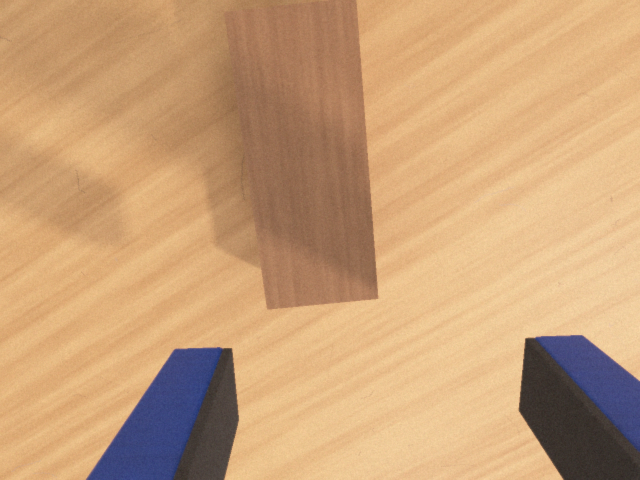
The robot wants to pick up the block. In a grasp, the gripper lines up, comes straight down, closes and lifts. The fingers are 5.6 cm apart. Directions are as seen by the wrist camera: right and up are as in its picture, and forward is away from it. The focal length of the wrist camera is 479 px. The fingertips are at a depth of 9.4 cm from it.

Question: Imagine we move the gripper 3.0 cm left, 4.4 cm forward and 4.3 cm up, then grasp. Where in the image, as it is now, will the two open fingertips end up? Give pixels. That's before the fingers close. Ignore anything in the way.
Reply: [158, 190] and [351, 183]

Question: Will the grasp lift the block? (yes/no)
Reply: no

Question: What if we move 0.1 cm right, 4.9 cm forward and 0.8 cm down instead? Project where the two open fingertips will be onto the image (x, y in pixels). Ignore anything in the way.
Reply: [268, 360] and [456, 354]

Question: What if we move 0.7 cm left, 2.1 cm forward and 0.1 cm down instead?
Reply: [223, 361] and [456, 353]

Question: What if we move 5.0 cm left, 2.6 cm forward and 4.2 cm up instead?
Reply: [56, 184] and [279, 176]

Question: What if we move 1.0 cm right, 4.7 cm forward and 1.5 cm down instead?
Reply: [296, 386] and [485, 379]

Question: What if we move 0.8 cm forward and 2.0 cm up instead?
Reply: [242, 281] and [504, 272]
